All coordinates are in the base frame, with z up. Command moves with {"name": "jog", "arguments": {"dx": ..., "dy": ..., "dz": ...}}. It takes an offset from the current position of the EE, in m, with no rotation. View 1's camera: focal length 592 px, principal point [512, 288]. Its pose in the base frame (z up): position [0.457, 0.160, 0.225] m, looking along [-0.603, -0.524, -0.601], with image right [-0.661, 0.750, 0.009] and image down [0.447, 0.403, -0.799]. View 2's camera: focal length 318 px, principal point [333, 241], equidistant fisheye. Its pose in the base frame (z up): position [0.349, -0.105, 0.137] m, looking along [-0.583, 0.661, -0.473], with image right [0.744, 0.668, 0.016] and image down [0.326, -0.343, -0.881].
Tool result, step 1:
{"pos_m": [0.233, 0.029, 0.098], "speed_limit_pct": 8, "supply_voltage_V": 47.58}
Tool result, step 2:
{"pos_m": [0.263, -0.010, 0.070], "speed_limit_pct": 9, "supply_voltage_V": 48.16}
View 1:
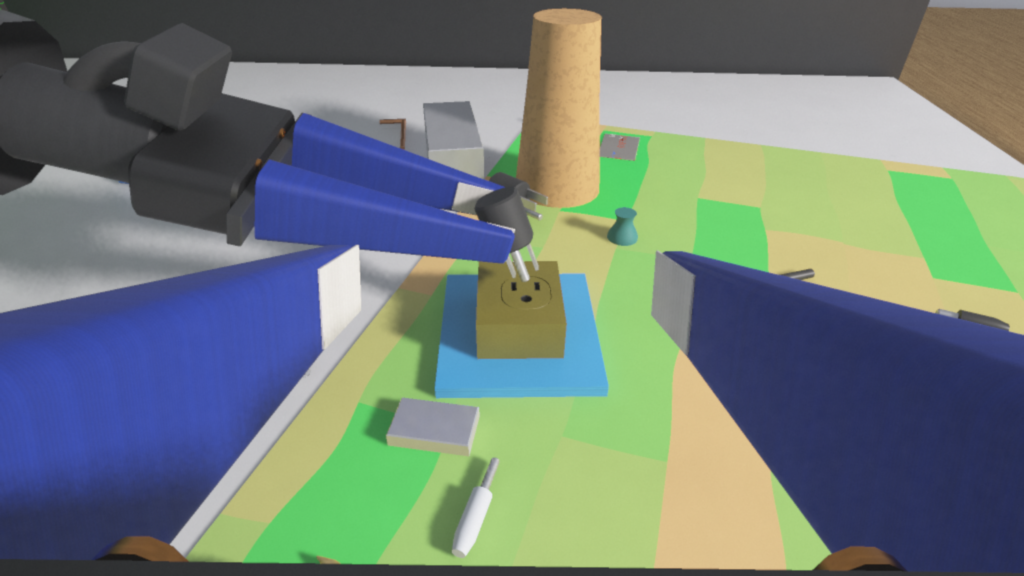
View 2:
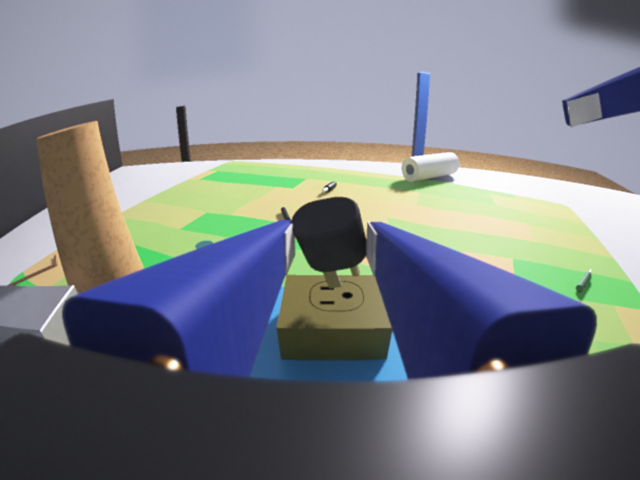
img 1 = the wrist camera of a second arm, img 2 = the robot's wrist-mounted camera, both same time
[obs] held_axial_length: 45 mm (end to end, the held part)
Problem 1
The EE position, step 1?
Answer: [0.233, 0.029, 0.098]

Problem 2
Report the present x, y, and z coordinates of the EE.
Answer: [0.263, -0.010, 0.070]

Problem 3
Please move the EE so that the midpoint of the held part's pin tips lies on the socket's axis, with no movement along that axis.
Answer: {"name": "jog", "arguments": {"dx": -0.003, "dy": -0.002, "dz": 0.000}}
